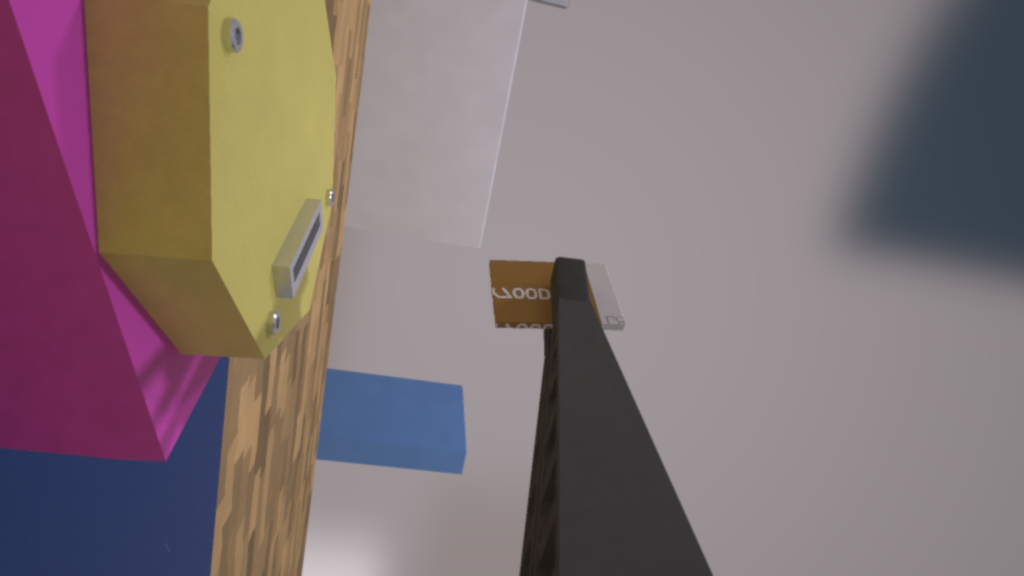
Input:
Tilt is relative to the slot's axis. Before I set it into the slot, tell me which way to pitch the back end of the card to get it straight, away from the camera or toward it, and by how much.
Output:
Toward the camera by 2°

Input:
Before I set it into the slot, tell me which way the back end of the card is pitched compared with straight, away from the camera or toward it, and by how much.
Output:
Away from the camera by 2°

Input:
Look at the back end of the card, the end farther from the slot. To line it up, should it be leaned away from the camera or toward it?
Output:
Toward it

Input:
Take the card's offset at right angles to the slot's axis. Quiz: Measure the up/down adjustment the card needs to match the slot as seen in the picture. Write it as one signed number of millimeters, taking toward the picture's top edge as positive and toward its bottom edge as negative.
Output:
+8 mm

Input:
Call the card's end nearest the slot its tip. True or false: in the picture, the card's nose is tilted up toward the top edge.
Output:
False

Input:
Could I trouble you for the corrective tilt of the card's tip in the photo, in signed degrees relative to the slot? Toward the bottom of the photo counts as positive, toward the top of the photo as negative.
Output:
-2°

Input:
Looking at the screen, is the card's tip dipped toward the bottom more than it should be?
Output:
Yes

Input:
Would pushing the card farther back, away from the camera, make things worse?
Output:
Yes
